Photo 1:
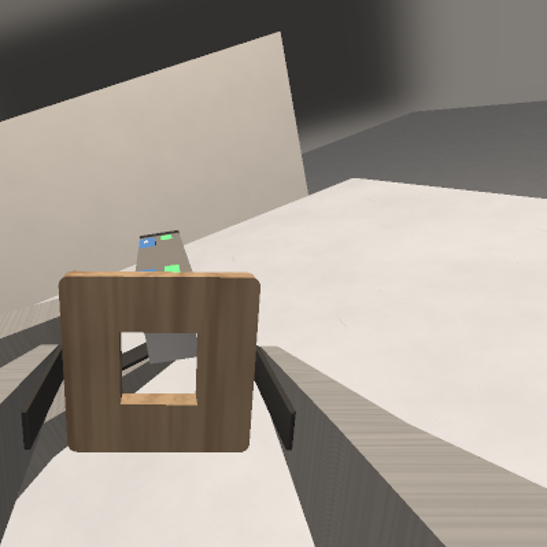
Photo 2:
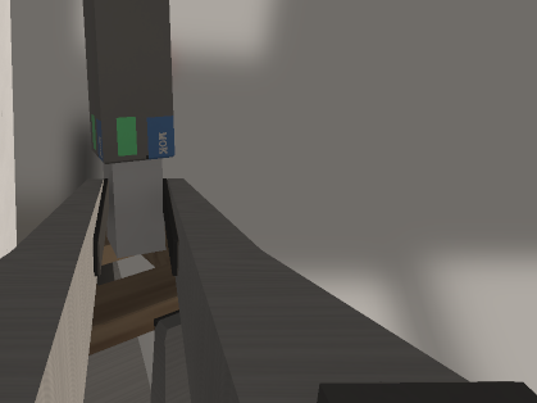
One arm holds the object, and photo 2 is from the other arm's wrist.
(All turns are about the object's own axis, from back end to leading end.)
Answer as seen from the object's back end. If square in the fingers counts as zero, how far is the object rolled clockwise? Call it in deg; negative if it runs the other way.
0
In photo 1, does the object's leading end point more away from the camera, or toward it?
away
